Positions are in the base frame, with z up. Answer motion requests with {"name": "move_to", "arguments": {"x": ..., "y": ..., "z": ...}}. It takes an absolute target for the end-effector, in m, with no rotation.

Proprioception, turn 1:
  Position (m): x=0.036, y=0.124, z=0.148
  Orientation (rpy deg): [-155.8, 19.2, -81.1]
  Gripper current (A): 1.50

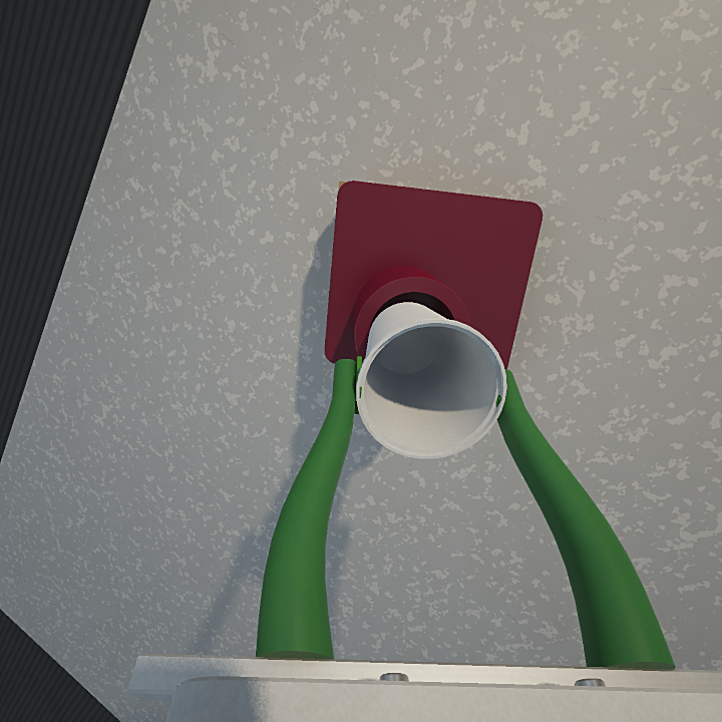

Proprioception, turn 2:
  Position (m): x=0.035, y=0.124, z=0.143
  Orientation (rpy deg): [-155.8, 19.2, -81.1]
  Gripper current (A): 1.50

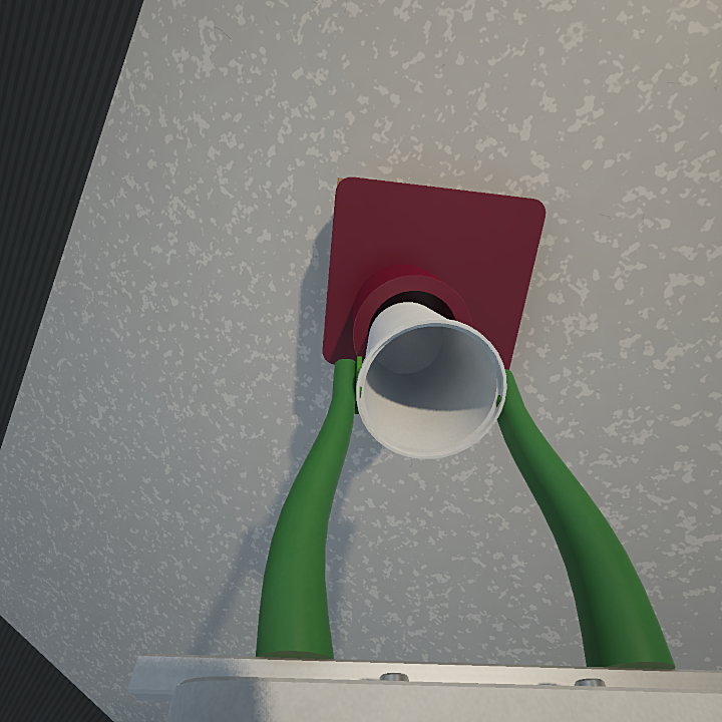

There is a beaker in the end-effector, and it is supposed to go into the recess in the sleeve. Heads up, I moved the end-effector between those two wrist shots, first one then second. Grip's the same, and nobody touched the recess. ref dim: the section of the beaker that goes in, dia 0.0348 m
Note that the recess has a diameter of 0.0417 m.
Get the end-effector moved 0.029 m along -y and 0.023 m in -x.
{"name": "move_to", "arguments": {"x": 0.012, "y": 0.095, "z": 0.143}}
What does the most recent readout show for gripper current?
1.50 A
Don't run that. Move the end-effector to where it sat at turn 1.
{"name": "move_to", "arguments": {"x": 0.036, "y": 0.124, "z": 0.148}}
